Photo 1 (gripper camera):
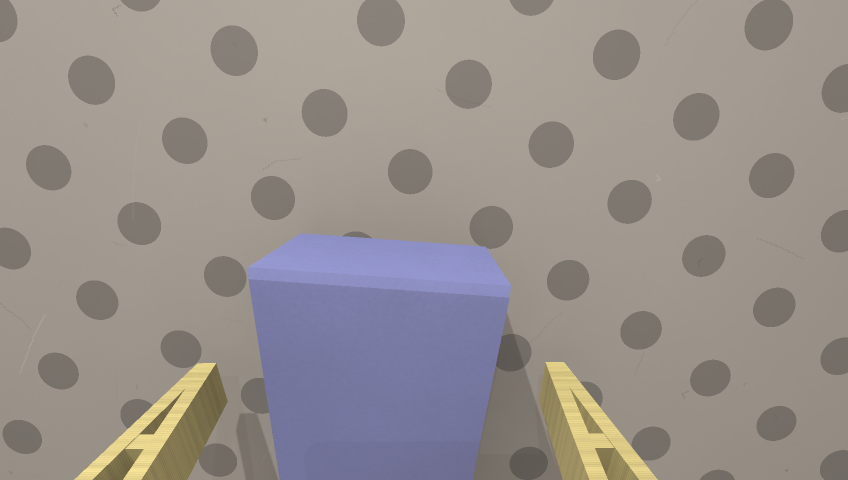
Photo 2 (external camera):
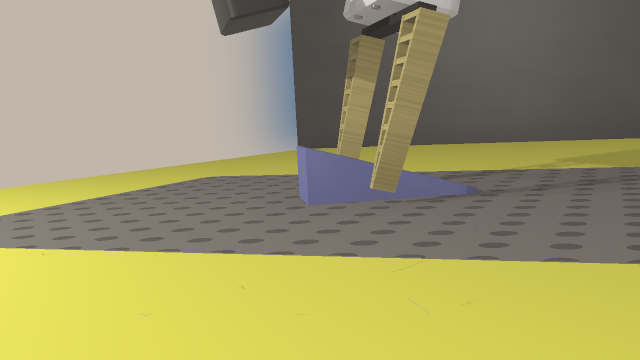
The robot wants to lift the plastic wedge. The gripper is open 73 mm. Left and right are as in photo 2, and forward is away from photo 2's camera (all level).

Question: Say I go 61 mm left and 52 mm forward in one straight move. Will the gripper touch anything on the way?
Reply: Yes.
